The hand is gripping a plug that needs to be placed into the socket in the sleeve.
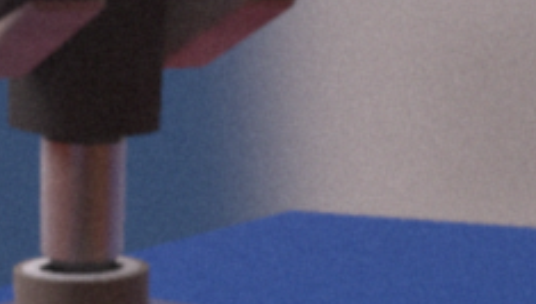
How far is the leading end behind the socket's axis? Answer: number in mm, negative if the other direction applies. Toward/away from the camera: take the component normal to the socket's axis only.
0.0
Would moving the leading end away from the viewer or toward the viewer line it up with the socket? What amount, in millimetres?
0.0 mm
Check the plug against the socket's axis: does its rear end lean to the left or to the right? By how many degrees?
3° right
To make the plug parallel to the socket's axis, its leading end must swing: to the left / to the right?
Right
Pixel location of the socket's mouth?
(81, 267)
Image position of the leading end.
(81, 262)
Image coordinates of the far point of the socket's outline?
(81, 258)
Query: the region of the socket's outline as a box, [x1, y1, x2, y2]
[38, 258, 124, 275]
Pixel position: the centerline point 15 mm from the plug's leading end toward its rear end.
(84, 114)
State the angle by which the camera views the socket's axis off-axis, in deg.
79
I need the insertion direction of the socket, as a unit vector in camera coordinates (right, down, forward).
[0.02, 0.95, 0.32]
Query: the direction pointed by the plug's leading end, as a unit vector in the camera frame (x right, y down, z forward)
[-0.03, 0.92, 0.39]
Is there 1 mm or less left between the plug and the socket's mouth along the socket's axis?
Yes
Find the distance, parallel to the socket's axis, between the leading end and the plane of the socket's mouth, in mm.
0.4 mm
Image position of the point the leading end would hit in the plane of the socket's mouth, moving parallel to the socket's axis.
(81, 267)
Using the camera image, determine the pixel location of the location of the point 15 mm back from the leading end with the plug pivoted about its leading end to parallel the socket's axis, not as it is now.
(77, 113)
